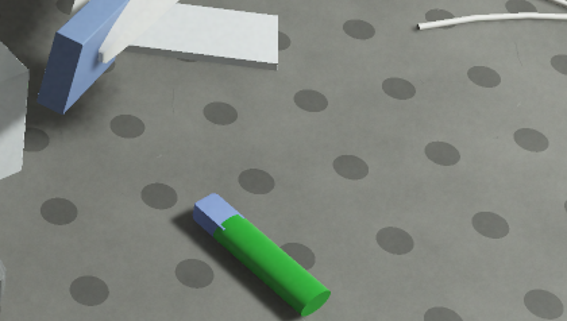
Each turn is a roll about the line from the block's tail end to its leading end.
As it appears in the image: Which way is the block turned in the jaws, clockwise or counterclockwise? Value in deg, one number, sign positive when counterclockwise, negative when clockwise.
-5
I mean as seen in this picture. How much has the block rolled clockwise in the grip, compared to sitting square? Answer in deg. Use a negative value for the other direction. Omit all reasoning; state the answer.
5
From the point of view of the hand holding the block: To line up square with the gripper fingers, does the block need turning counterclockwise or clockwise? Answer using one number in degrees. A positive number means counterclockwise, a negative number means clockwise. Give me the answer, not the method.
-5
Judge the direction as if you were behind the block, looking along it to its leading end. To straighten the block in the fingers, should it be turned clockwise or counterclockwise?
Clockwise
